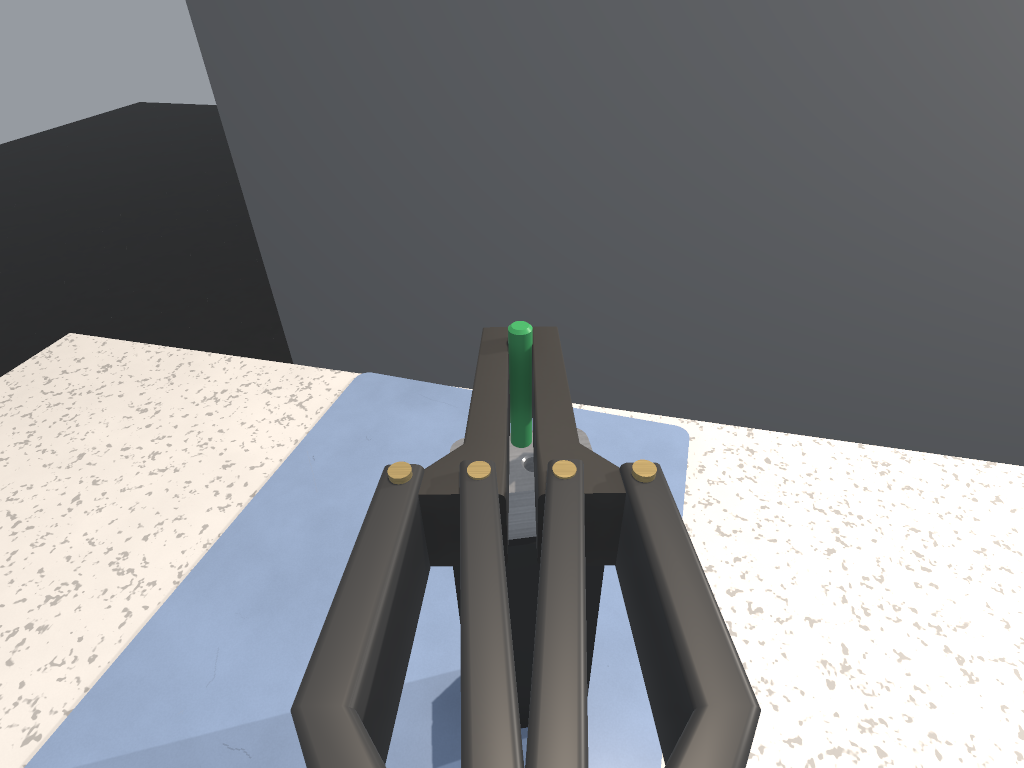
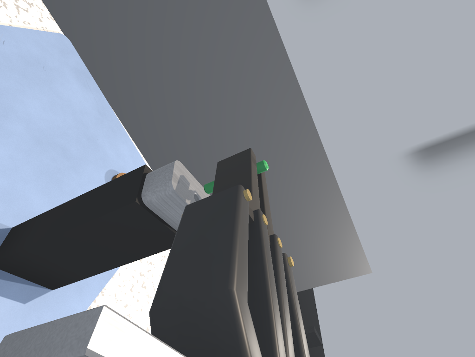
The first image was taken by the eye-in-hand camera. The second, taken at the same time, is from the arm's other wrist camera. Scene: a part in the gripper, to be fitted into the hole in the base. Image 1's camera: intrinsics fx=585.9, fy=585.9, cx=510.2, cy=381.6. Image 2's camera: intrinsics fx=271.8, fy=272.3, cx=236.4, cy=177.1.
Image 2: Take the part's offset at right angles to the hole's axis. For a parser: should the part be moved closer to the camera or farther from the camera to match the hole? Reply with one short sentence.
It should be moved farther from the camera.

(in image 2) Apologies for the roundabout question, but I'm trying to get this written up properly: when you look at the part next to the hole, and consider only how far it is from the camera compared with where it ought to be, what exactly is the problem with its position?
It's too close to the camera

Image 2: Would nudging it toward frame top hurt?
Yes

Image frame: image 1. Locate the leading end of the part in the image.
x=521, y=442

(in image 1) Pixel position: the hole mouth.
x=534, y=462

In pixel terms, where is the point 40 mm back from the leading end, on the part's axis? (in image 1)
x=520, y=327

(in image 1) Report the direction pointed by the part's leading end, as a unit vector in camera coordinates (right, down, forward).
[0.02, 0.80, 0.60]

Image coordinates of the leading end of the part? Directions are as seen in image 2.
x=205, y=189

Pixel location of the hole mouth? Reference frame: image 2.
x=197, y=198

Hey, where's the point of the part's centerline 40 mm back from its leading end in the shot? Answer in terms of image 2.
x=266, y=164

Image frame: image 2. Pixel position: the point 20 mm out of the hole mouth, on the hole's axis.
x=225, y=187

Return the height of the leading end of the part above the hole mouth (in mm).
8.3 mm

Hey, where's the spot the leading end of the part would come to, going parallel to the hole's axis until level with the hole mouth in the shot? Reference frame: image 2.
x=194, y=194

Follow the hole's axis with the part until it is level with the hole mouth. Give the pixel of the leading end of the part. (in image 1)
x=521, y=463
